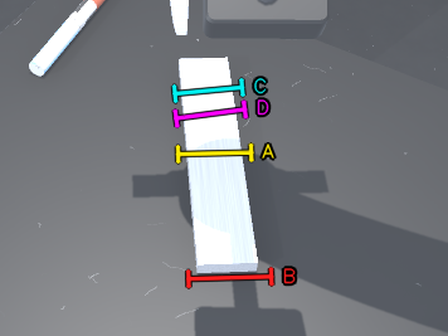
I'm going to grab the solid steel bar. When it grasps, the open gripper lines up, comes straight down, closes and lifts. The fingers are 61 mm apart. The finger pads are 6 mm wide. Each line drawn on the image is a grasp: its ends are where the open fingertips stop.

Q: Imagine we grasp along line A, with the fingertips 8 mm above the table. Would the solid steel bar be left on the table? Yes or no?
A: No
